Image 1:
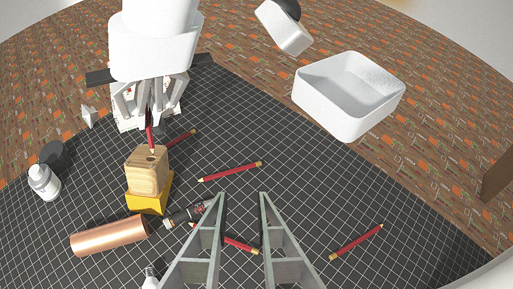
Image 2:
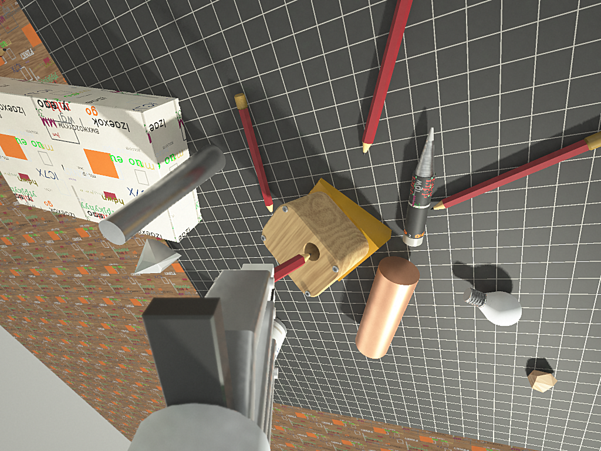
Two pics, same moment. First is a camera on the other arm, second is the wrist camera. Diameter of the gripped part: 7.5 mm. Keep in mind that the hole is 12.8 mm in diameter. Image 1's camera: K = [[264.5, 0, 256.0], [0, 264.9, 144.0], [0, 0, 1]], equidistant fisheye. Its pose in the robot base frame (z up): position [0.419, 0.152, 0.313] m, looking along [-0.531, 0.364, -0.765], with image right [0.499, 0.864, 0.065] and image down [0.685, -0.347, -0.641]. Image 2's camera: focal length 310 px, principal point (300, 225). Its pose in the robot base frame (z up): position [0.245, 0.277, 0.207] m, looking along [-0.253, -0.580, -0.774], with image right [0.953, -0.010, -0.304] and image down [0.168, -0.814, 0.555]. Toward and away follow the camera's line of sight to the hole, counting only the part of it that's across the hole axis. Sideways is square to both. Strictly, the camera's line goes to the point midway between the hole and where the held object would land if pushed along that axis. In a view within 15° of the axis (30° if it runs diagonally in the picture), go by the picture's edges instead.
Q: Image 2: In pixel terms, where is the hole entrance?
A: (311, 251)

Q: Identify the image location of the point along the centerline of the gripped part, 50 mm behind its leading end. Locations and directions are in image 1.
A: (146, 115)

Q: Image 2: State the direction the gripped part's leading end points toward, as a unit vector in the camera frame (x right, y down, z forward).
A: [0.67, -0.31, 0.68]

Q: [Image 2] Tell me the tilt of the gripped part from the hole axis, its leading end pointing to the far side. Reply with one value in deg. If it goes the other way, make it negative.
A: -6.1

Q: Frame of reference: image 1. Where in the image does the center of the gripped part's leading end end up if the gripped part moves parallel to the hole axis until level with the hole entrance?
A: (154, 159)

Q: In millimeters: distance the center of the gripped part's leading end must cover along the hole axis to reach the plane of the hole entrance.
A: 7 mm

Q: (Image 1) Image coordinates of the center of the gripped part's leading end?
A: (153, 154)

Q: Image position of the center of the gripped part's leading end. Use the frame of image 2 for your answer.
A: (311, 253)

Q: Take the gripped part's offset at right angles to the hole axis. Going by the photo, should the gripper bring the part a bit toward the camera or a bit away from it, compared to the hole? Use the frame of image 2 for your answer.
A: A bit away from the camera, 5 mm.

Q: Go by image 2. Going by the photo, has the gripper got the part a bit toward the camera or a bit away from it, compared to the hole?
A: A bit toward the camera, 5 mm.

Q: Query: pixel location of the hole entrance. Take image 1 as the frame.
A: (151, 158)

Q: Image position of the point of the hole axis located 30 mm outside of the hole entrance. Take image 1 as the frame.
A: (148, 136)

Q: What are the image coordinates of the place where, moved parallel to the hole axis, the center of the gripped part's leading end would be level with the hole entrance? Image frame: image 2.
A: (317, 250)

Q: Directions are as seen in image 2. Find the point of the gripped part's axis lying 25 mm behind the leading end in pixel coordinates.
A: (282, 270)

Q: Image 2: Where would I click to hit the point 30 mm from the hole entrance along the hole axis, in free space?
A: (281, 270)

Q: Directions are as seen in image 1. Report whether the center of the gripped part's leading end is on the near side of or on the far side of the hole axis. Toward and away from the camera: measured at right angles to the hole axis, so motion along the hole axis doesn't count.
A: near side
